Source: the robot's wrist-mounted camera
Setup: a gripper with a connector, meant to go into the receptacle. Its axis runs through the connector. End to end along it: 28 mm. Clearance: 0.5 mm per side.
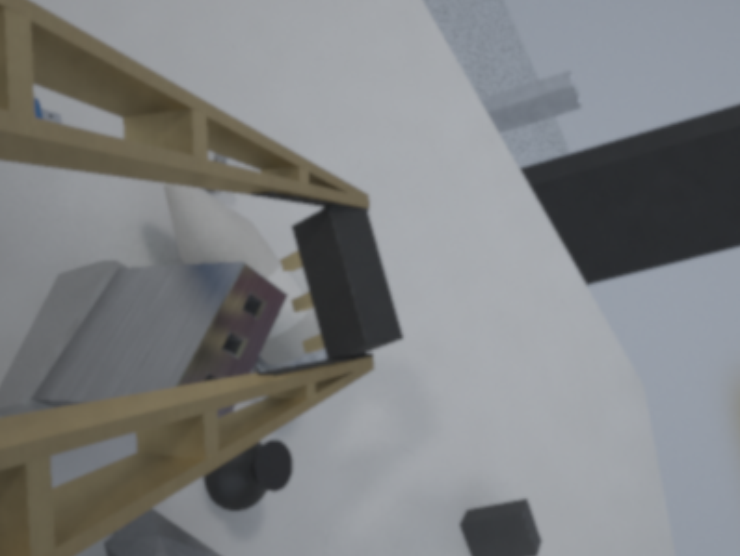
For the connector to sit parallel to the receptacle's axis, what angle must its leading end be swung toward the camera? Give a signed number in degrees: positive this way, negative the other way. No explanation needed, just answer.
9
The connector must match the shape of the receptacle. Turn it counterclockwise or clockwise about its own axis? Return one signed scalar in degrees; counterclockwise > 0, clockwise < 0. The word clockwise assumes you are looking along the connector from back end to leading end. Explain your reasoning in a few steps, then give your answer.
Across its leading end, its midline runs from (285, 259) to (310, 352)
Matched to the receptacle, that would run from (310, 266) to (283, 348)
So it's rolled about 33° counterclockwise
=> -33
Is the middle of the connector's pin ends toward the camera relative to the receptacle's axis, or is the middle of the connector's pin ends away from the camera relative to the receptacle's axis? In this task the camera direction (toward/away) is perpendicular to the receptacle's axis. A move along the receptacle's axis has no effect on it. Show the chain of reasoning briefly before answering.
Leading end at (297, 305), receptacle at (235, 343)
Gap along the axis ≈ 9.2 mm
Pushed straight in, it lands at (272, 306)
Its miss has a component of 36.4 px away from the camera
Scale that way ≈ 3.13 px/mm
Offset = 36.4 / 3.13 = 11.6 mm
=> Away
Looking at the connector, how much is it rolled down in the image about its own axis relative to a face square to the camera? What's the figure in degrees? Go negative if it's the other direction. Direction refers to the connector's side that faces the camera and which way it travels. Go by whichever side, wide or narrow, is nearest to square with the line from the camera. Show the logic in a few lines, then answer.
Across its leading end, its midline runs from (285, 259) to (310, 352)
Square to the camera, that would run from (272, 261) to (322, 348)
So it's rolled about 17° up in the image
=> -17
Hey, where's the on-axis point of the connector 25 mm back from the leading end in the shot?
(358, 277)
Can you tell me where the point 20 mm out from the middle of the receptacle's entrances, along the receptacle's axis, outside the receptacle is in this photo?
(294, 344)
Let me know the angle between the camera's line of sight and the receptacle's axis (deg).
40°
